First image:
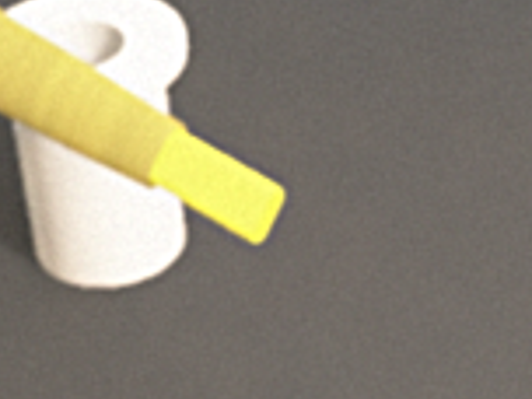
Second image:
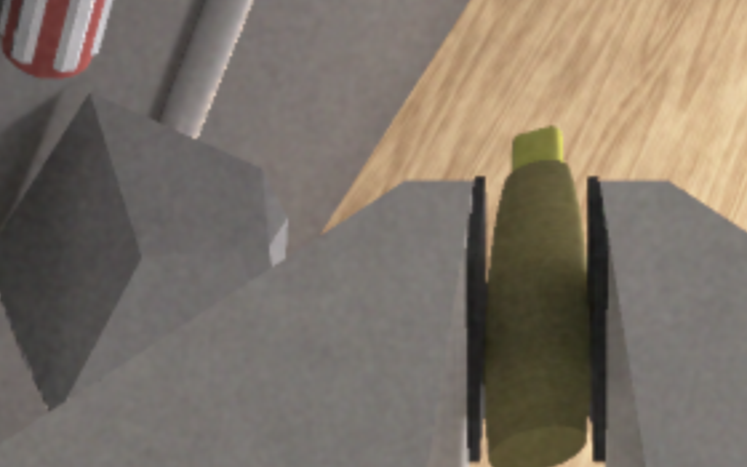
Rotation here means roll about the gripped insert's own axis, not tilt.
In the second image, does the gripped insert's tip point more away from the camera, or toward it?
away
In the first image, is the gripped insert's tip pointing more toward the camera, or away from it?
toward
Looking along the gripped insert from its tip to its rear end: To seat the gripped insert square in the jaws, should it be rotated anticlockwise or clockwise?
anticlockwise
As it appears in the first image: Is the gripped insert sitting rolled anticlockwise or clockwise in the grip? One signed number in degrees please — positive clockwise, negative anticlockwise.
16
